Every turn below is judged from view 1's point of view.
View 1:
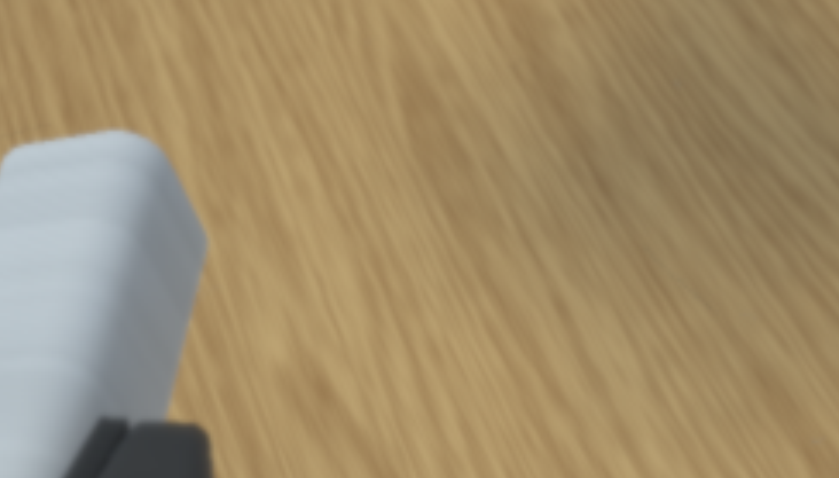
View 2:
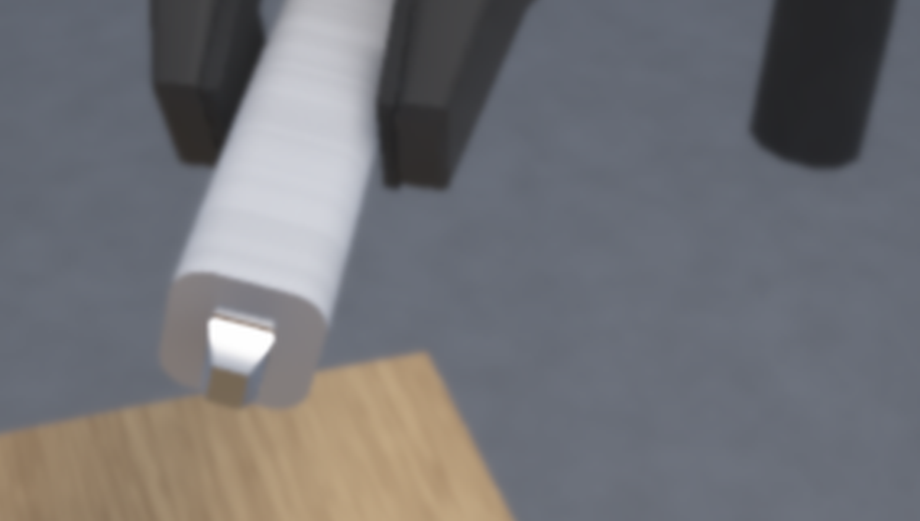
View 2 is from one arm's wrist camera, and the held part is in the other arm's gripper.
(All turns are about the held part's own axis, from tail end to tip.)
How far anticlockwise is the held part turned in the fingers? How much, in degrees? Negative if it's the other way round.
12
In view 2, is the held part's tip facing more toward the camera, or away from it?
toward
